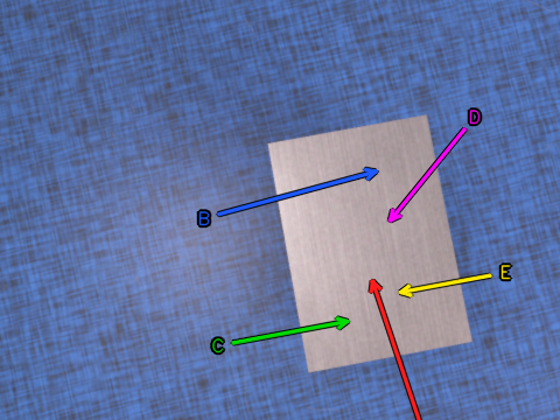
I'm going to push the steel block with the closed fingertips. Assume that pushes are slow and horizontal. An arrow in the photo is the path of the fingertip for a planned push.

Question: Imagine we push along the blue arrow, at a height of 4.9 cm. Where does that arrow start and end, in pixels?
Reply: From [218, 214] to [375, 171]

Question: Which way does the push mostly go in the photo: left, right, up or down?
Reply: right

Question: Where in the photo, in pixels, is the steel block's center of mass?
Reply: [365, 249]

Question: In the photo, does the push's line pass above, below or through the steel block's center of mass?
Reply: Above it

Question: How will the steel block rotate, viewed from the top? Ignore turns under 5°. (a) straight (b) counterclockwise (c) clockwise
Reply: c
